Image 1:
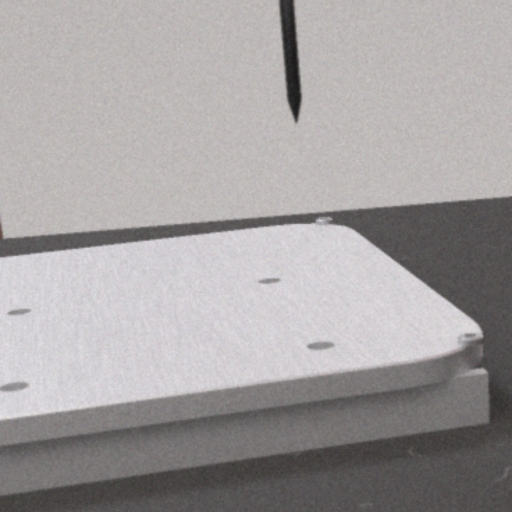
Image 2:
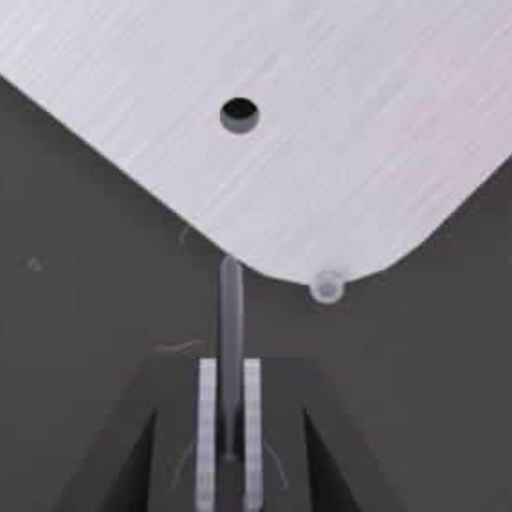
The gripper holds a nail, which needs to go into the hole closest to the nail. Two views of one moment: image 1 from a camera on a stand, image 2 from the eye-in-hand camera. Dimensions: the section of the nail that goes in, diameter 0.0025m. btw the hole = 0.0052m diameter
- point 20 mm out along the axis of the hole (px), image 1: (312, 235)
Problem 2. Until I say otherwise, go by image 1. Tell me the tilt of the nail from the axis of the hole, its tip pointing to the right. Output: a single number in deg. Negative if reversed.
0
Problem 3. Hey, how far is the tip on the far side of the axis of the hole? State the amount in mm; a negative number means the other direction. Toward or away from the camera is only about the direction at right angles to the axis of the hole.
-1
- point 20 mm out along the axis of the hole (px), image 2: (240, 182)
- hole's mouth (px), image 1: (321, 345)
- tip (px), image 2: (230, 254)
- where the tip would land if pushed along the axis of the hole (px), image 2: (230, 111)
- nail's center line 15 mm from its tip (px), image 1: (288, 27)
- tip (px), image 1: (296, 123)
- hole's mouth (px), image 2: (239, 115)
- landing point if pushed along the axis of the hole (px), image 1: (314, 346)
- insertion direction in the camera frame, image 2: [-0.02, -0.32, 0.95]
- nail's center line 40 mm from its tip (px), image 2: (229, 477)
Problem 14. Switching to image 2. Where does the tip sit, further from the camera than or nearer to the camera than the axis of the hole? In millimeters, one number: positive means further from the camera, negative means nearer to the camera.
-1
